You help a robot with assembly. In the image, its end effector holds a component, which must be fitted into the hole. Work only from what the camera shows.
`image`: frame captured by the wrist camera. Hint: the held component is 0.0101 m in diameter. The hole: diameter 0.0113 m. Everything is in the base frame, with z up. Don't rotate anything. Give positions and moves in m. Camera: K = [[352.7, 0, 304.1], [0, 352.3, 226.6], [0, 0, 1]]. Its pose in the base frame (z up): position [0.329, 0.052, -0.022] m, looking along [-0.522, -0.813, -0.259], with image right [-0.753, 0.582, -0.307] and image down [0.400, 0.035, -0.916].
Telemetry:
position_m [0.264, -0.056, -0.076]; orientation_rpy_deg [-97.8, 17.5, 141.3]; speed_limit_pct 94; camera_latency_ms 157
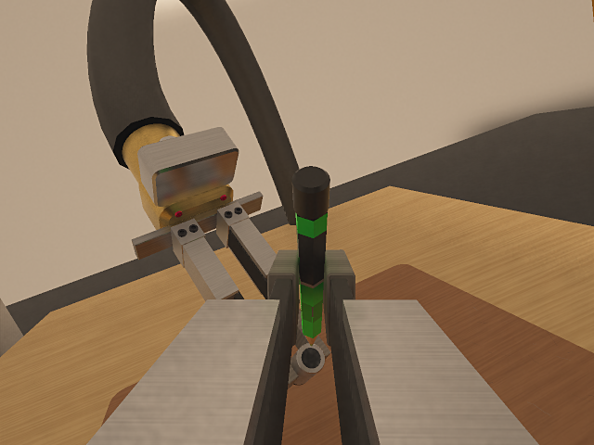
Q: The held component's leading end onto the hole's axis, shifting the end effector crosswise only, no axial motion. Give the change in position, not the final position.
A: [0.000, 0.003, -0.003]

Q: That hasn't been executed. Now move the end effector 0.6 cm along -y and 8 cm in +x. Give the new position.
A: [0.344, -0.062, -0.076]
